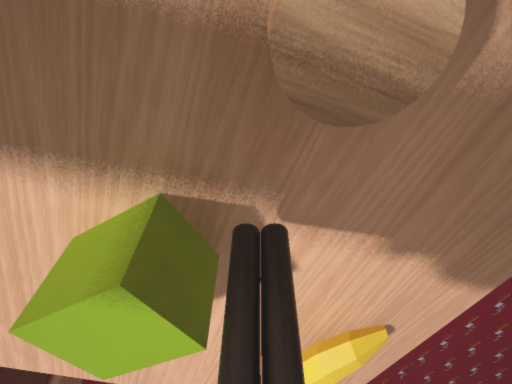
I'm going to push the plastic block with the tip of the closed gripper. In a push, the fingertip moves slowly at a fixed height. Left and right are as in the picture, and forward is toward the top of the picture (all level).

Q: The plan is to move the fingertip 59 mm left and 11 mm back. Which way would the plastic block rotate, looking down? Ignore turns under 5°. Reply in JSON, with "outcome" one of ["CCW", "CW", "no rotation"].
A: {"outcome": "CCW"}

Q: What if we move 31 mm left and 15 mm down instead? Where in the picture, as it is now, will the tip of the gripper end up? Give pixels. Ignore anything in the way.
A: (199, 215)

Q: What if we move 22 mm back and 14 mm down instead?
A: (259, 247)

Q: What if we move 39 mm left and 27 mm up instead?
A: (162, 284)

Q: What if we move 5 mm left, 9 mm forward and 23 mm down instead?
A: (250, 191)

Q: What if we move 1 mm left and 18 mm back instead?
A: (257, 262)

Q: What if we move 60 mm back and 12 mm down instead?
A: (259, 291)

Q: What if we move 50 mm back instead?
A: (259, 299)
